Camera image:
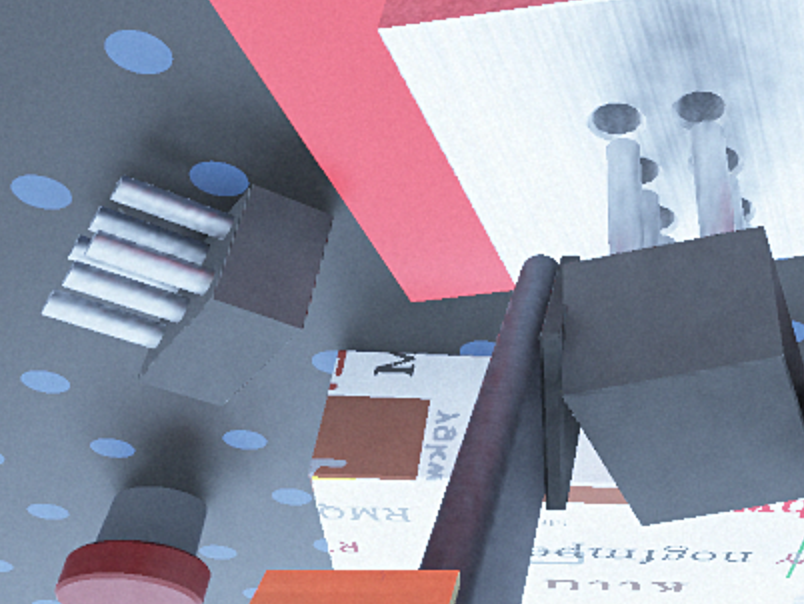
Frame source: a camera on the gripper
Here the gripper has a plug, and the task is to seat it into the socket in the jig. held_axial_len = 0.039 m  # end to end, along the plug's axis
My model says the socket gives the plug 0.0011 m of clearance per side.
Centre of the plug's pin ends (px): [682, 191]
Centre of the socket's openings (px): [675, 169]
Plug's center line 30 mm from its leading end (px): [699, 383]
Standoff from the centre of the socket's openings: 2.1 mm
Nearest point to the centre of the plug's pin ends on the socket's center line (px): [675, 181]
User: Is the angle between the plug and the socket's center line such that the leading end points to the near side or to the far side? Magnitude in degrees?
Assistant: Far side, 1°
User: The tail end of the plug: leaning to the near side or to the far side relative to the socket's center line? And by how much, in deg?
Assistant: Near side, 1°
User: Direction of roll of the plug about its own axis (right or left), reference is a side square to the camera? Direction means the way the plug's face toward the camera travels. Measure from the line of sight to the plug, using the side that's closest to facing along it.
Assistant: Left
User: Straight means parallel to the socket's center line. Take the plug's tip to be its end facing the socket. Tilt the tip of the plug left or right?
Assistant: Right
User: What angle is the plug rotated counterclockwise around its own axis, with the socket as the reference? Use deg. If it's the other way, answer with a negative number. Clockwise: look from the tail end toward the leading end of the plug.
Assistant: 1
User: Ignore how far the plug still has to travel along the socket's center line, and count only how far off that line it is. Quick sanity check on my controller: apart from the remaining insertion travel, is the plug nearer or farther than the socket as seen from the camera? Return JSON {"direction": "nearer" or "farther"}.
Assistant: {"direction": "farther"}
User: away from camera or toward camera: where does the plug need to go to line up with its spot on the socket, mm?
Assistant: toward camera, 2.3 mm
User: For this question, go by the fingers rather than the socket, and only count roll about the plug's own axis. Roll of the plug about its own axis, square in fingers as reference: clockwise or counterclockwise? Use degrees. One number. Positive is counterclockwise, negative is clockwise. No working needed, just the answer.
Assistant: 12
